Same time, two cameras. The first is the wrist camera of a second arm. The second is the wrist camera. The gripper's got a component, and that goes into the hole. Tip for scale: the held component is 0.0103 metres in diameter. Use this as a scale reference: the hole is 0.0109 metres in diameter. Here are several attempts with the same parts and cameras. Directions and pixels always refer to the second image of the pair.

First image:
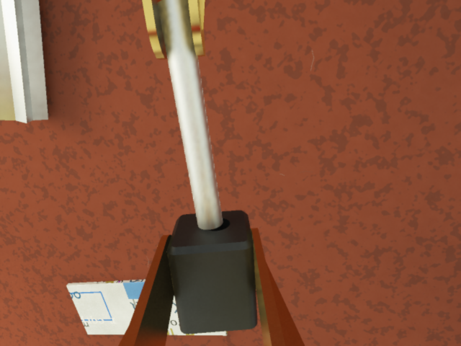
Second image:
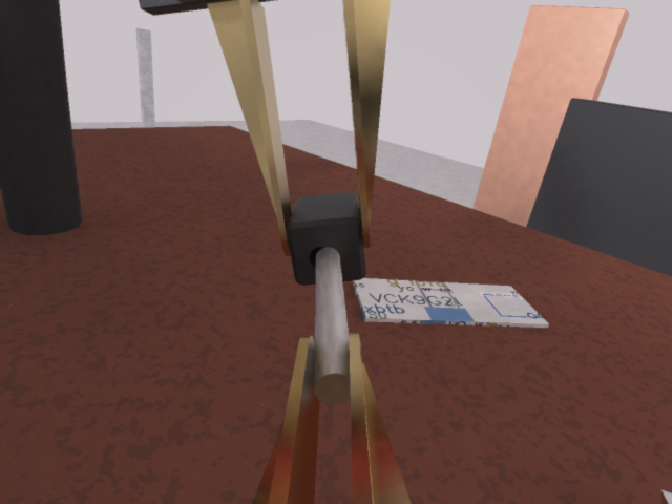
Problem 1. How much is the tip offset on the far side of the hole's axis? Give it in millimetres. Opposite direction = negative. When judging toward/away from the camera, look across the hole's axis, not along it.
-1
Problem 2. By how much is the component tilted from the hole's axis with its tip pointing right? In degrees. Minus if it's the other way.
-3
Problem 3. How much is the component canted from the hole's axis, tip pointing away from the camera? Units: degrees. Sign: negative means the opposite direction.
0
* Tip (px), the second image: (327, 258)

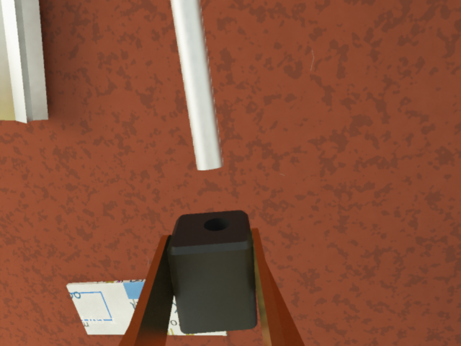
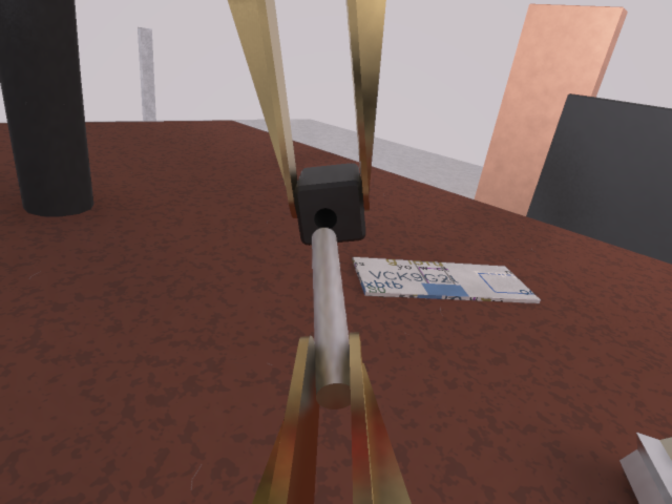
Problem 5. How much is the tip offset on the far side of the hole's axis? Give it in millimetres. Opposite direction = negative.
0
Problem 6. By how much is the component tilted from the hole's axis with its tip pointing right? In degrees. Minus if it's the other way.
-5
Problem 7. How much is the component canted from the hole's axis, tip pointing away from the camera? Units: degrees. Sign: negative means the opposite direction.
-8
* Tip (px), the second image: (324, 238)

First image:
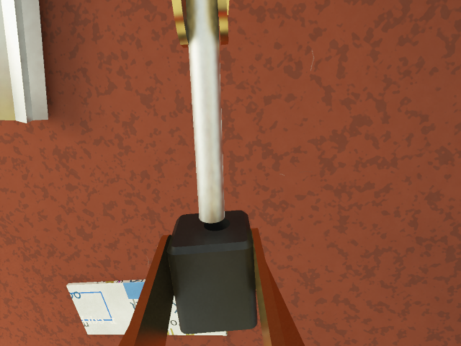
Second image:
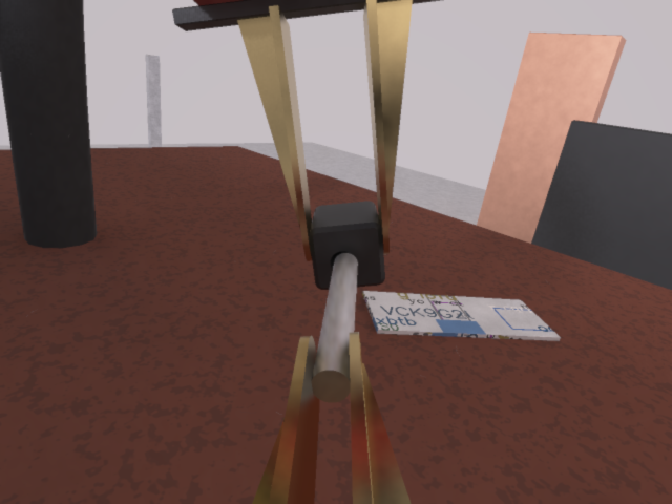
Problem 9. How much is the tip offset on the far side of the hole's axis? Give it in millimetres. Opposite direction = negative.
-1
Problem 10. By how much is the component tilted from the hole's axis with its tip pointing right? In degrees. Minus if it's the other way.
3
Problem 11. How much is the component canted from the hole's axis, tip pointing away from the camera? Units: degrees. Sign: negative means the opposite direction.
0
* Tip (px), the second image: (345, 263)

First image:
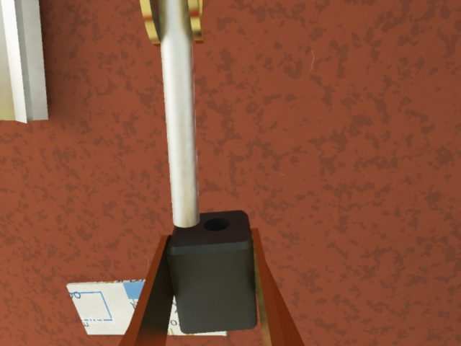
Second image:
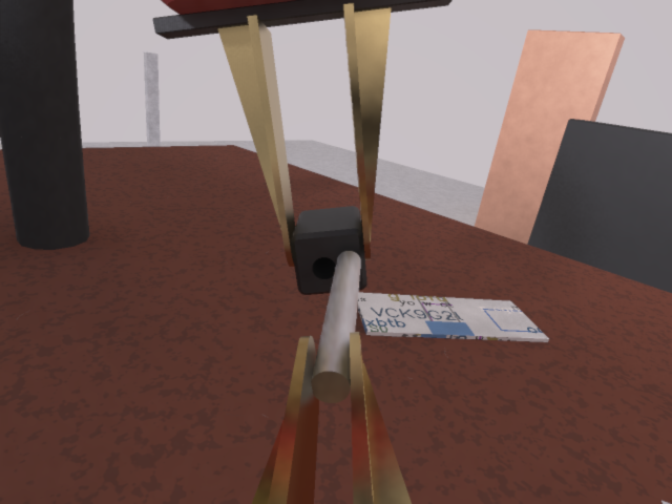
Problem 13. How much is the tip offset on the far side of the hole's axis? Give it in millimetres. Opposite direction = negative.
-6
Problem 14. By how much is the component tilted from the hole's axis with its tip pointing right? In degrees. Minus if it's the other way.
4
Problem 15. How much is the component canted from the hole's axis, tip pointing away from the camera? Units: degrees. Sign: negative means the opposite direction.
-1
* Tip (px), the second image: (349, 261)

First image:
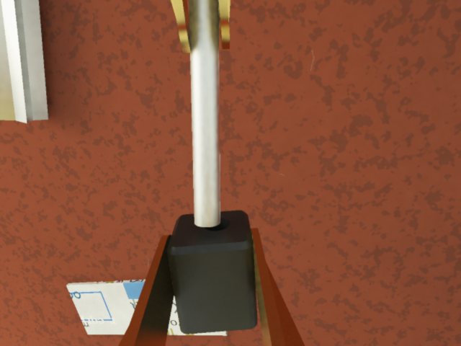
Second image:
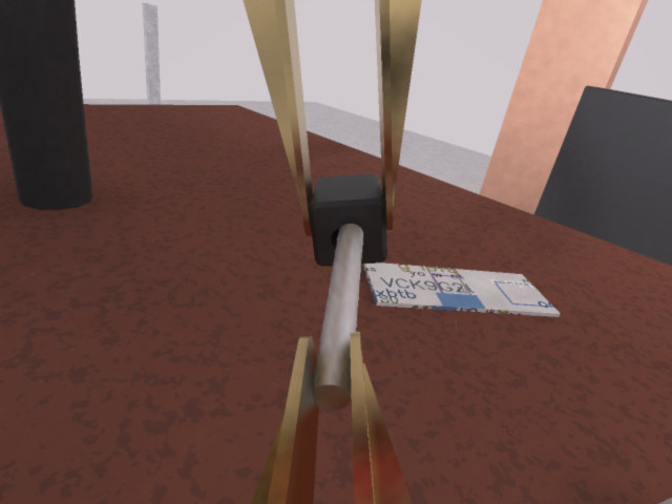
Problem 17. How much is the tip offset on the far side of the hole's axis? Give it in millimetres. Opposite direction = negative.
-4
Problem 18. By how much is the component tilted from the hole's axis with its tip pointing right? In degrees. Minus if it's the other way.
4
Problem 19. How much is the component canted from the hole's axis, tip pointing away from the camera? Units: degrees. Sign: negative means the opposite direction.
-8
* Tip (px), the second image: (350, 234)

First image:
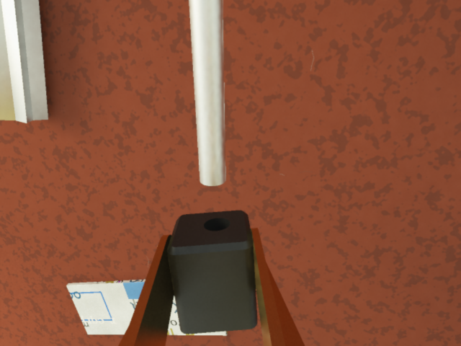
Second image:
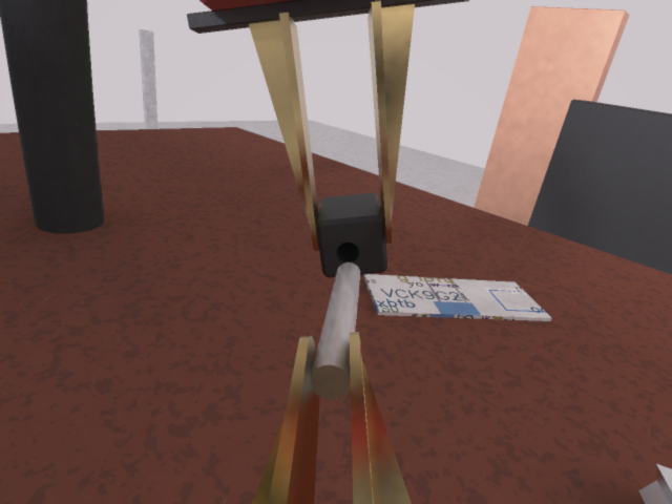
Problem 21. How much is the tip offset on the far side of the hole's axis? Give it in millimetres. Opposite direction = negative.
2
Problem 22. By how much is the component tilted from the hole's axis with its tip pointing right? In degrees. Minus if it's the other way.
4
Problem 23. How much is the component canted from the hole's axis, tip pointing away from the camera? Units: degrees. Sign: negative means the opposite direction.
7
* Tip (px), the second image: (348, 273)
